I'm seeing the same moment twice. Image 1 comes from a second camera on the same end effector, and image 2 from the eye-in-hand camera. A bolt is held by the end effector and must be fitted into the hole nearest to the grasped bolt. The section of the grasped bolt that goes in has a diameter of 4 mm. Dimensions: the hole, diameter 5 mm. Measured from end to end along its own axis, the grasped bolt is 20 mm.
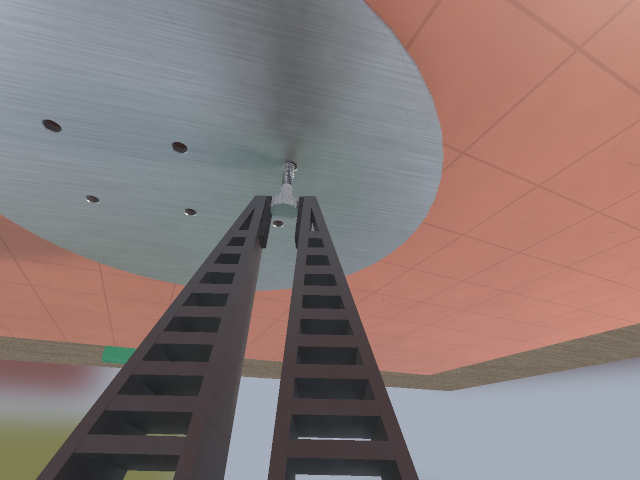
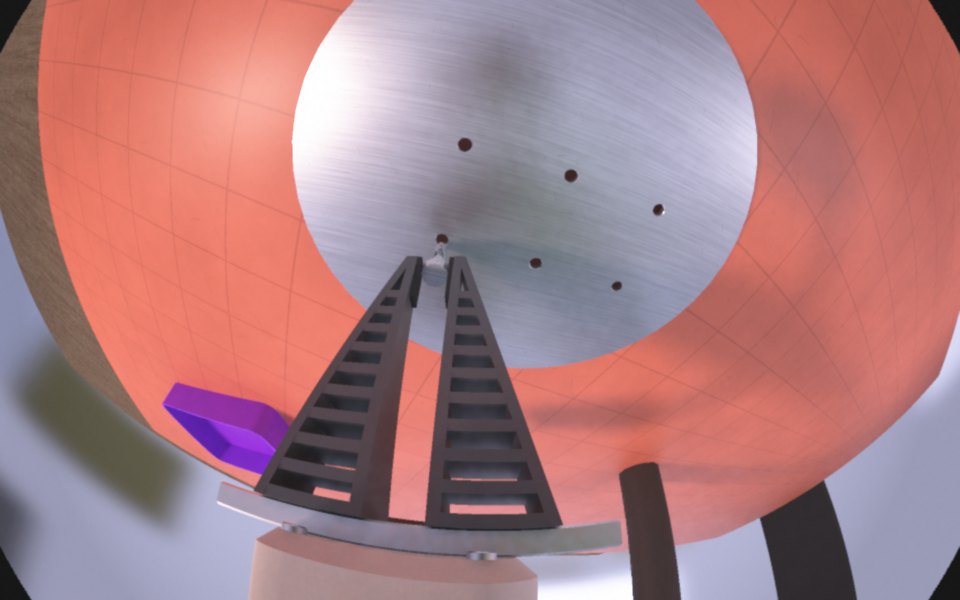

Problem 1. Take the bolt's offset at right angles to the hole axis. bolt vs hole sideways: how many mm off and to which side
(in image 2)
1 mm, right
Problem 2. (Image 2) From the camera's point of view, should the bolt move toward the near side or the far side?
Toward the near side.
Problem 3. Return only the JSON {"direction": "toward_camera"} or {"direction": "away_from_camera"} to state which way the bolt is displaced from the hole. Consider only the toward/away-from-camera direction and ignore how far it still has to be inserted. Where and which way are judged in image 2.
{"direction": "away_from_camera"}
